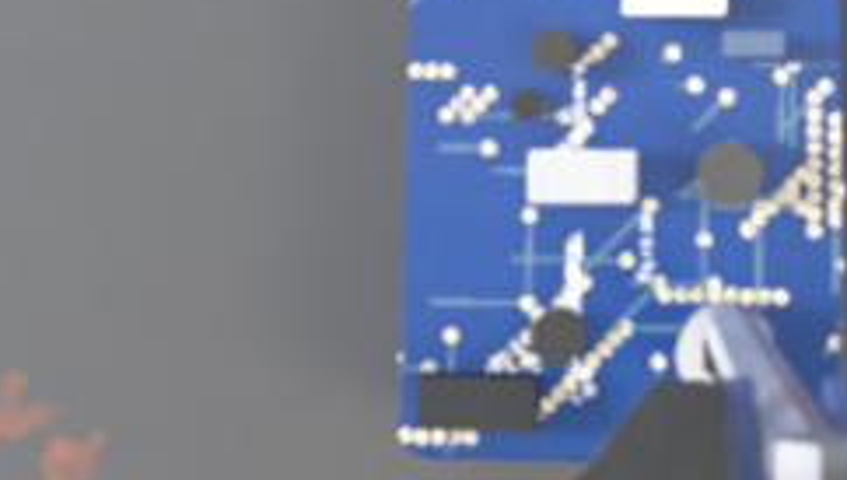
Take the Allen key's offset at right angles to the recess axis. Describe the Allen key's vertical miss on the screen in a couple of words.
Too far up
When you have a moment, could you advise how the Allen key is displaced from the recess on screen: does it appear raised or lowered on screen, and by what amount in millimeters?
Raised, 2.5 mm
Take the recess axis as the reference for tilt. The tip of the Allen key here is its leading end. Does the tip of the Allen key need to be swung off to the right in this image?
Yes.
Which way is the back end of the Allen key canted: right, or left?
It's canted right.
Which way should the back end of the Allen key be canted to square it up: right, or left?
It should be canted left.
